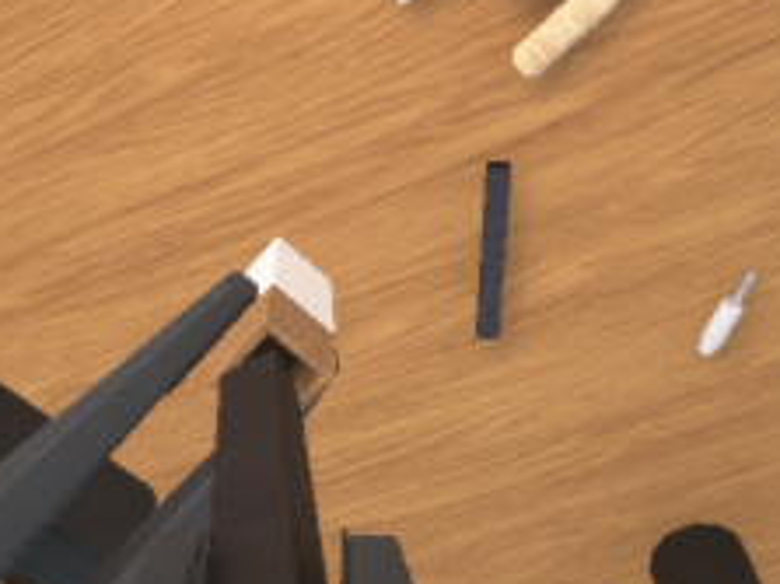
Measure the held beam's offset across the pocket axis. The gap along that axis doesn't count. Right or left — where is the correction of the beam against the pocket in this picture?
Right
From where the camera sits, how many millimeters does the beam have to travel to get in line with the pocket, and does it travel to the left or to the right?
1.8 mm, to the right
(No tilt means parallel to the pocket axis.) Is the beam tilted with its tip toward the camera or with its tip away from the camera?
It's tilted 3.9° with its tip away from the camera.
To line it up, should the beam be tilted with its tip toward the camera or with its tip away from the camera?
Tilt it 3.9° with its tip toward the camera.
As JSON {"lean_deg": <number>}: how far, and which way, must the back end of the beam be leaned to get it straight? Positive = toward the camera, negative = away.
{"lean_deg": -3.9}
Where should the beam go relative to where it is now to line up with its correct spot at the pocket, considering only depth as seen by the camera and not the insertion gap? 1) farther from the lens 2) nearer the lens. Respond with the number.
1
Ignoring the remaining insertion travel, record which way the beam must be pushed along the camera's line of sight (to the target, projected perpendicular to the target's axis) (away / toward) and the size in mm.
Away, 1.0 mm
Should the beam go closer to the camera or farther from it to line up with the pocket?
Farther
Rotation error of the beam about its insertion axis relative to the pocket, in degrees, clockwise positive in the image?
+22.7
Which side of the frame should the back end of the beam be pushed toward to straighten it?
Left
